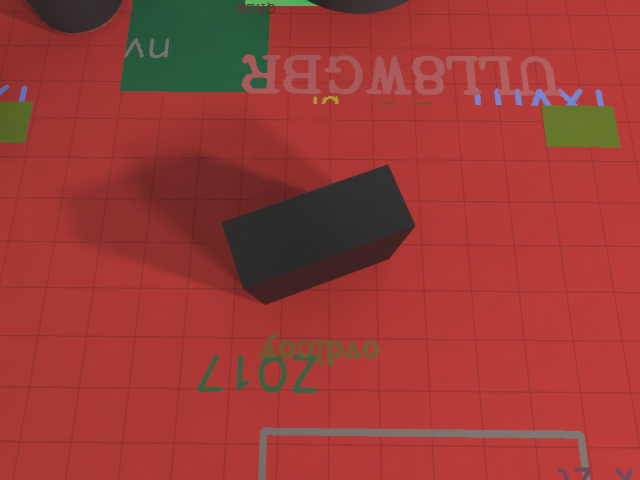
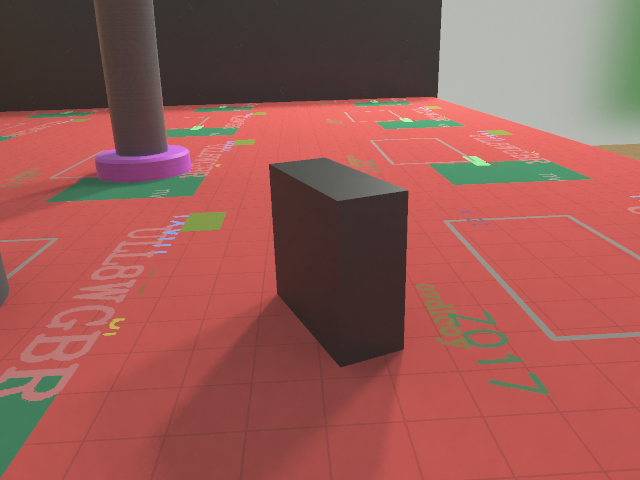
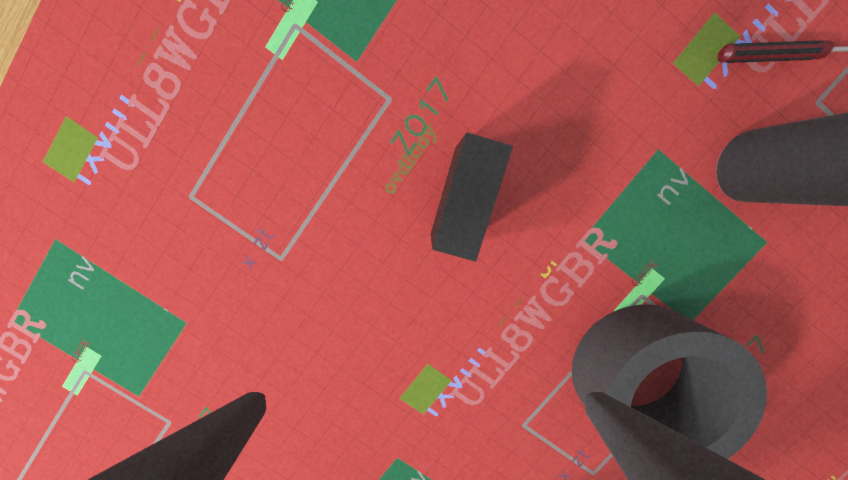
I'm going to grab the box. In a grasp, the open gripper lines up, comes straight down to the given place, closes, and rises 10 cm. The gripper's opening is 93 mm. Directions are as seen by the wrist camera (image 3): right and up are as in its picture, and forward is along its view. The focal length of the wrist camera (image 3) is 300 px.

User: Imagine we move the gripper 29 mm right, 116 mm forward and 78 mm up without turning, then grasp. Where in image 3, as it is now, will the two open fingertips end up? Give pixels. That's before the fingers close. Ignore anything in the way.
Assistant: (399, 193) and (536, 193)

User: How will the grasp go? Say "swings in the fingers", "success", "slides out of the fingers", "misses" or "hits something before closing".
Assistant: success

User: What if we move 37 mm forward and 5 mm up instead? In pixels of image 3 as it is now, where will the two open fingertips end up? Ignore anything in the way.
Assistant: (312, 342) and (537, 342)

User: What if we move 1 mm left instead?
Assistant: (264, 402) and (583, 402)

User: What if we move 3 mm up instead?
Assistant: (265, 393) and (585, 393)

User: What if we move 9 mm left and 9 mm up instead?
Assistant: (233, 370) and (552, 370)
